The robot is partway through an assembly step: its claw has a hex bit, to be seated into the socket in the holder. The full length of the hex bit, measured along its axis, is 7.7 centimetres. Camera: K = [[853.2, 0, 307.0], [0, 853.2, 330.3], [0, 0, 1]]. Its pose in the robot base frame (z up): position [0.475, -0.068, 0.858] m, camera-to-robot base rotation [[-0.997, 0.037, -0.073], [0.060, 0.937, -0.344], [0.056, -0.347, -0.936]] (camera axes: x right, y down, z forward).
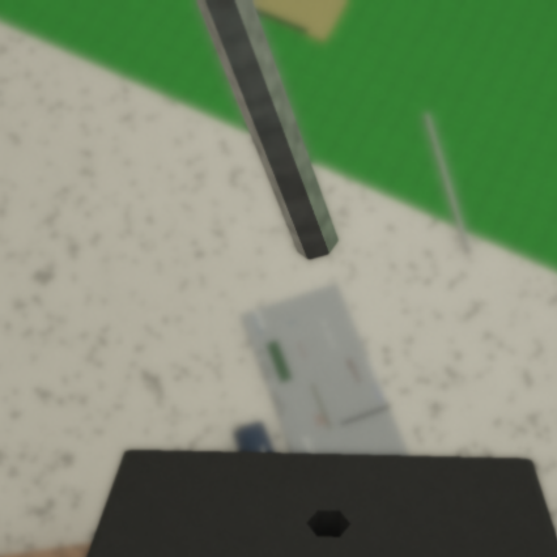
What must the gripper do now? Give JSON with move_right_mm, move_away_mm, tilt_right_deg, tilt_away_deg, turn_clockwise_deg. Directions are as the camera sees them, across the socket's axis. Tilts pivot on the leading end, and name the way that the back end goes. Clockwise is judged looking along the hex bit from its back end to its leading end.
{"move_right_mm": 1.2, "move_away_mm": 0.0, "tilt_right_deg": 18, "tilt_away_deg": 10, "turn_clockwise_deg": 1}
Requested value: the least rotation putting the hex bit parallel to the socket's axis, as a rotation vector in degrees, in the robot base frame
[8, -15, -12]
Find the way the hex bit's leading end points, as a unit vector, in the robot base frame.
[-0.33, 0.50, -0.80]
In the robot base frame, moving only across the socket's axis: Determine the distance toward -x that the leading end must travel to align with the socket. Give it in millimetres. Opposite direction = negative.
1
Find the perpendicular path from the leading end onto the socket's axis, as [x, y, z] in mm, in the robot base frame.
[-1.1, 0.1, 0.1]
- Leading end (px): [319, 248]
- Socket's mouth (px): [328, 523]
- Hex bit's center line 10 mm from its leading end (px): [275, 134]
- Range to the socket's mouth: 8.1 cm
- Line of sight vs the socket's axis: 48°
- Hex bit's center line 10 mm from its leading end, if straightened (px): [320, 119]
